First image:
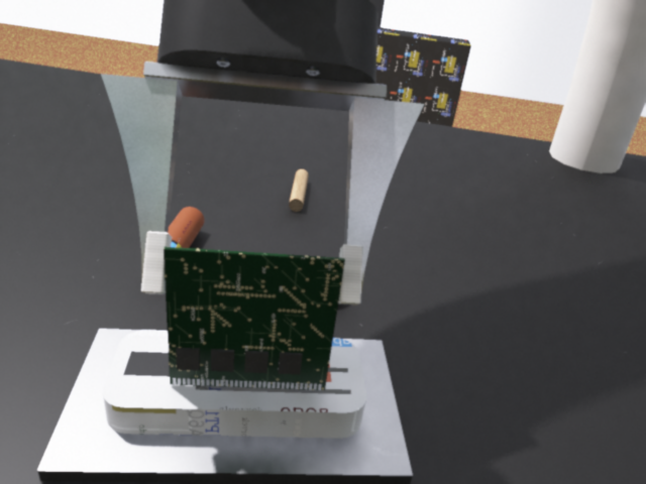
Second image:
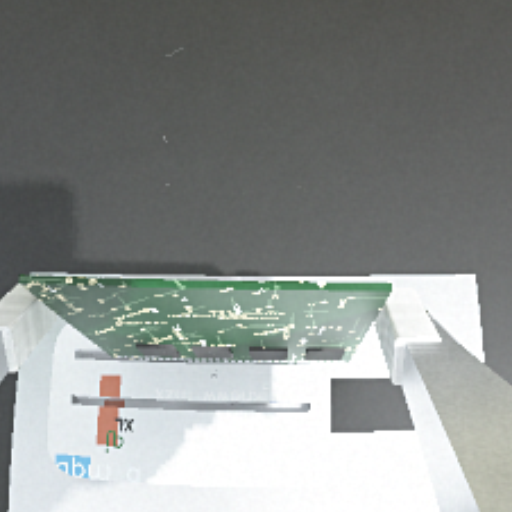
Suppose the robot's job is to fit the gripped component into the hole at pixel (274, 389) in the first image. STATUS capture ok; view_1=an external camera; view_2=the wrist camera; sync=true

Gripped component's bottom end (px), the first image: (248, 386)
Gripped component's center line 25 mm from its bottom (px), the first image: (250, 342)
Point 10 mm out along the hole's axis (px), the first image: (276, 373)
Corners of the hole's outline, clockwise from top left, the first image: (196, 384), (350, 389), (351, 394), (195, 389)
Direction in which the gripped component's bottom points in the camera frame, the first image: [-0.11, 0.85, 0.51]
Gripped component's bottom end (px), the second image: (229, 359)
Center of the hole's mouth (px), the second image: (189, 358)
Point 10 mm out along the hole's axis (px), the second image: (184, 351)
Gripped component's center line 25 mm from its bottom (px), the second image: (220, 339)
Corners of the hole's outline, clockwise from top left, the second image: (75, 349), (309, 354), (309, 364), (75, 358)
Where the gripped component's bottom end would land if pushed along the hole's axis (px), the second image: (229, 360)
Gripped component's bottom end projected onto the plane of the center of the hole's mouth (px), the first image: (248, 388)

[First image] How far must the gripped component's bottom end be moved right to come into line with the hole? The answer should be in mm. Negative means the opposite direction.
11.3

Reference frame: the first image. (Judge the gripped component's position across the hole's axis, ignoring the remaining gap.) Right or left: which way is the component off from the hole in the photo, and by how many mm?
Left, 11.3 mm

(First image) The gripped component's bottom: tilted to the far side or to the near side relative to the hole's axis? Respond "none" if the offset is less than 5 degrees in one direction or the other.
none

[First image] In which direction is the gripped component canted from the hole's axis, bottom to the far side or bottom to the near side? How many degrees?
0 degrees
